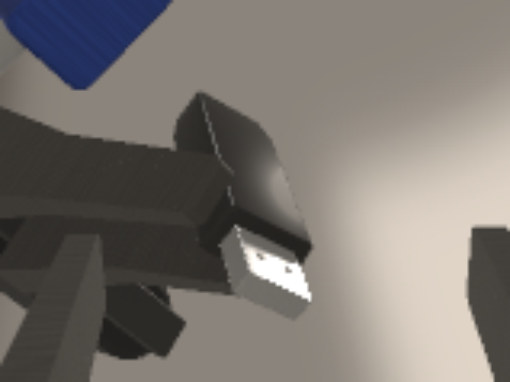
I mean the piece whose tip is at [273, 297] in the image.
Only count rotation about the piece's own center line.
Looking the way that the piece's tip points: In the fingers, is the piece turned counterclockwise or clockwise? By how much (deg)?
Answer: clockwise, 16°

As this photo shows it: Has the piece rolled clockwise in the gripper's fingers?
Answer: no
